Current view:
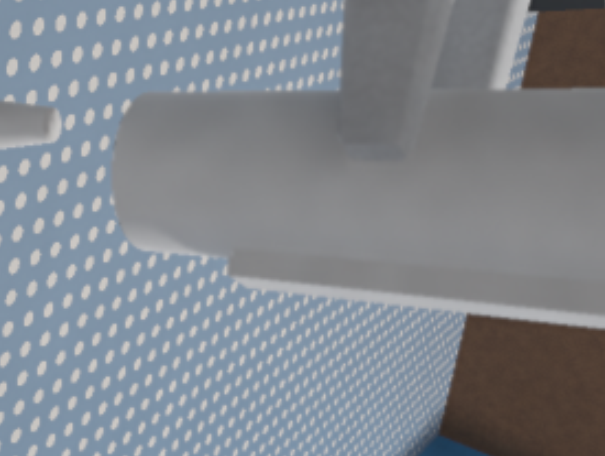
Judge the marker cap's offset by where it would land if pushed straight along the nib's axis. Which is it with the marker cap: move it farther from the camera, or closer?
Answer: Move it farther from the camera, 1 mm.
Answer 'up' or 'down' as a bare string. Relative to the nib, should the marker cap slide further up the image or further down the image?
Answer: up
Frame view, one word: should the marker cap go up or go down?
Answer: up
